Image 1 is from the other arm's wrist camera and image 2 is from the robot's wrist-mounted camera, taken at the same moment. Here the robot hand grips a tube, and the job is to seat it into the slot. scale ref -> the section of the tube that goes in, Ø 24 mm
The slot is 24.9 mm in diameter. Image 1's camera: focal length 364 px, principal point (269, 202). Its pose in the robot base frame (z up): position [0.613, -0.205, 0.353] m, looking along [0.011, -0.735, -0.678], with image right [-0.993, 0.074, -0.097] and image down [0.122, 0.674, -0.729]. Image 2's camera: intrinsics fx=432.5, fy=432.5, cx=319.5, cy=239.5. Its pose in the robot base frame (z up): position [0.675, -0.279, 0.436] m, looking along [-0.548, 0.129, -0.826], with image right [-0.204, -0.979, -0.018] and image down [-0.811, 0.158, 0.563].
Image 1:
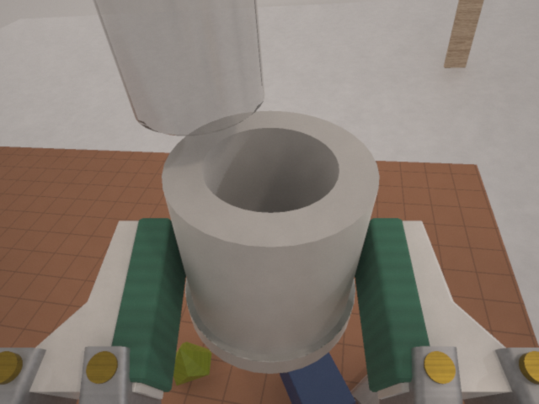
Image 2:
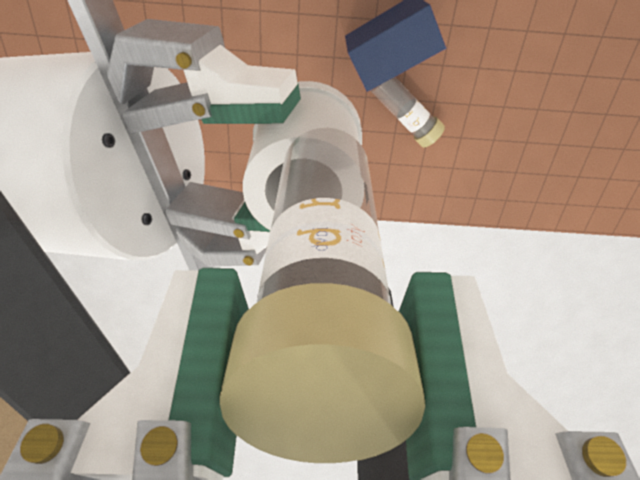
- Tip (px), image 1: (200, 104)
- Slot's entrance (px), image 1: (270, 164)
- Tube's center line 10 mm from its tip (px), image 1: (189, 49)
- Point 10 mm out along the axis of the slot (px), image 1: (270, 115)
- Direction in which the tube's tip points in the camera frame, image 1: [0.07, 0.73, 0.68]
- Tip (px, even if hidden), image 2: (325, 166)
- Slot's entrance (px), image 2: (303, 193)
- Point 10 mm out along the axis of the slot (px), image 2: (302, 211)
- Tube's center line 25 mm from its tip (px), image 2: (325, 213)
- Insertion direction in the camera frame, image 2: [0.01, -0.64, 0.77]
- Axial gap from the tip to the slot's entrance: 0.7 cm
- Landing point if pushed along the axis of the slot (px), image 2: (325, 154)
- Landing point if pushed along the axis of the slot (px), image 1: (205, 137)
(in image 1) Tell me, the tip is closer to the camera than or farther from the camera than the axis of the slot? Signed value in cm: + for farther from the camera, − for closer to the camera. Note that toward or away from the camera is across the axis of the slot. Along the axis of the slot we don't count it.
1.0
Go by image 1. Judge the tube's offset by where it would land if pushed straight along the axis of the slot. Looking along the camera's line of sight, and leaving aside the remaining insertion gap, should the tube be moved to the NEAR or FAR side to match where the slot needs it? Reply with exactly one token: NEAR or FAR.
NEAR
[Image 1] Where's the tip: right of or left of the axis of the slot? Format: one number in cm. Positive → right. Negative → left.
-1.2
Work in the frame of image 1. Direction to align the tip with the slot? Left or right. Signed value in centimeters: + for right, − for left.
1.2
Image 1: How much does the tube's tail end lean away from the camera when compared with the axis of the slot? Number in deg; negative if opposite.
1
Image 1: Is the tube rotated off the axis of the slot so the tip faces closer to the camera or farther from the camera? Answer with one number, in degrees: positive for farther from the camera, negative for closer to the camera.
-1
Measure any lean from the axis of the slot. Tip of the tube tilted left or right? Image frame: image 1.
Right
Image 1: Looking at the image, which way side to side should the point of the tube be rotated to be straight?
Left
